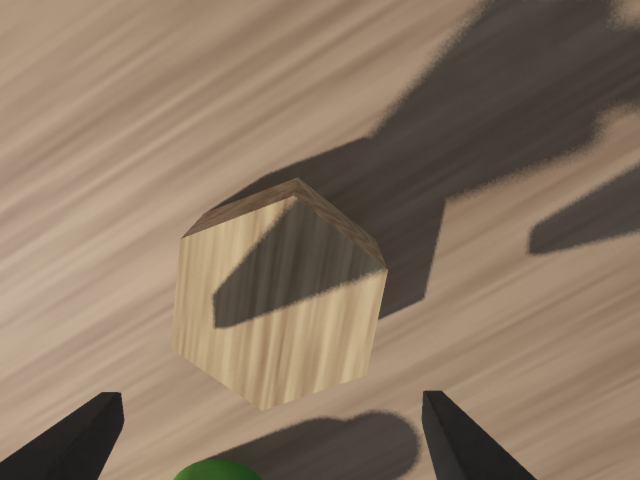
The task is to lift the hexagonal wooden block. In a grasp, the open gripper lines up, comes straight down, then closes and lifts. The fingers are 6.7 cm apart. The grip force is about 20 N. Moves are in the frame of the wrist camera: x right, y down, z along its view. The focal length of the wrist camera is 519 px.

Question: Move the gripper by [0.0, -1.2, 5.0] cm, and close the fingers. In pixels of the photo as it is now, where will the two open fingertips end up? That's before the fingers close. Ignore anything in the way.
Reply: [182, 319] and [391, 319]

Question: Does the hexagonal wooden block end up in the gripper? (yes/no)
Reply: yes

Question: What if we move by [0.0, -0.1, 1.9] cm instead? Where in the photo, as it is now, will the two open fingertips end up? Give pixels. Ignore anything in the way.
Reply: [150, 379] and [407, 378]

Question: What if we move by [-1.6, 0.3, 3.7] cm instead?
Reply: [115, 376] and [342, 375]

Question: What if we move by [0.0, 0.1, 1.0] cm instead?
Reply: [138, 398] and [414, 396]

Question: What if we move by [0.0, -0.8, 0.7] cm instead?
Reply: [134, 361] and [416, 360]
